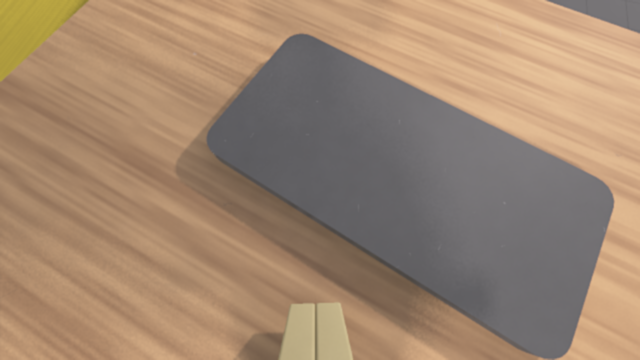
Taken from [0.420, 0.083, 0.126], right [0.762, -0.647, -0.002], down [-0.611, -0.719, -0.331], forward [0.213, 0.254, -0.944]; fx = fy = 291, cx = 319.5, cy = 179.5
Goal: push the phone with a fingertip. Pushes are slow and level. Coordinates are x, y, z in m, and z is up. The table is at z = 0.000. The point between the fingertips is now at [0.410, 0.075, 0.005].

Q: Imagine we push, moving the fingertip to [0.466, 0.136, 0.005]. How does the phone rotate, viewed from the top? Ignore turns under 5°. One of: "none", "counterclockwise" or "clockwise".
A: clockwise
